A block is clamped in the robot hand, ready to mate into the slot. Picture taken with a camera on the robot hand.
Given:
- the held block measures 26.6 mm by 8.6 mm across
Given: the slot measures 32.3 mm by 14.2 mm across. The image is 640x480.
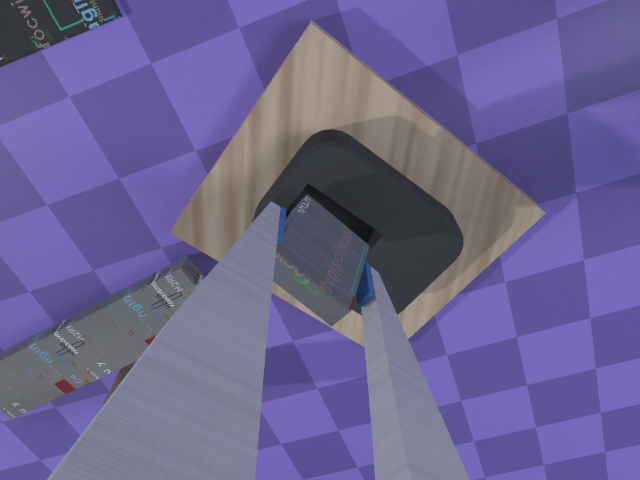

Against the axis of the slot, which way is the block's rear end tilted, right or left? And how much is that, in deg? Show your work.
Leading end at (331, 227)
30 mm back along its center line: (307, 281)
If it were straight, that would be at (332, 279)
The difference has a component of 25.4 px left
At about 3.63 px/mm, that's 25.4 / 3.63 = 7.0 mm
Its rear end leans asin(7.0 / 30) = 13° that way, so its leading end points right
Final answer: 13° left

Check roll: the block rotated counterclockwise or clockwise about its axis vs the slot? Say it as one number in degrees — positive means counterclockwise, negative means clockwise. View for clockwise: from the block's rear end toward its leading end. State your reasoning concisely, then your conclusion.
Across its leading end, its midline runs from (299, 201) to (361, 252)
Matched to the slot, that would run from (299, 202) to (362, 251)
So it's rolled about 2° clockwise
Final answer: -2

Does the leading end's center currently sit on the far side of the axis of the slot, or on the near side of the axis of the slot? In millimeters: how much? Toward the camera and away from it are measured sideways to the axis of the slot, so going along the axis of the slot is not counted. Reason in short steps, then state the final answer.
Leading end at (331, 227), slot at (334, 224)
Gap along the axis ≈ 6.4 mm
Pushed straight in, it lands at (330, 218)
Its miss has a component of 6.3 px to the near side
Scale that way ≈ 2.6 px/mm
Offset = 6.3 / 2.6 = 2.4 mm
Final answer: 2.4 mm to the near side

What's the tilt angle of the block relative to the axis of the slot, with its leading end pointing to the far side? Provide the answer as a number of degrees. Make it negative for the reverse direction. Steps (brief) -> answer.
Leading end at (331, 227)
30 mm back along its center line: (307, 281)
If it were straight, that would be at (332, 279)
The difference has a component of 2.8 px to the far side
At about 3.01 px/mm, that's 2.8 / 3.01 = 0.9 mm
Its rear end leans asin(0.9 / 30) = 2° that way, so its leading end points to the near side
Final answer: -2
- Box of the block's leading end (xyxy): [292, 193, 369, 259]
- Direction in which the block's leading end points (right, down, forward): [0.24, -0.52, 0.82]
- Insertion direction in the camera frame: [0.00, -0.50, 0.87]
